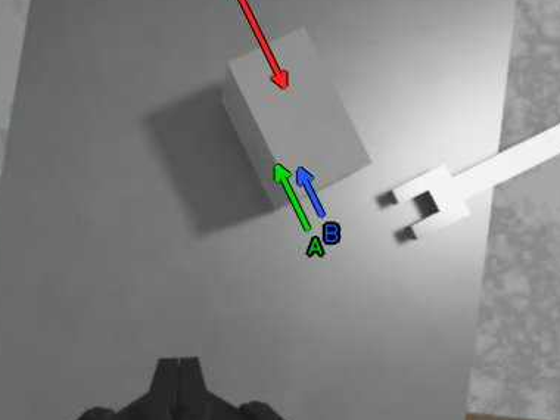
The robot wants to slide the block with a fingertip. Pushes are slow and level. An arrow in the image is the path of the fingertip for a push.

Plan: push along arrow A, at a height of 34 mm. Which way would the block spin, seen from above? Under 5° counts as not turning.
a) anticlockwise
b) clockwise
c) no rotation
b
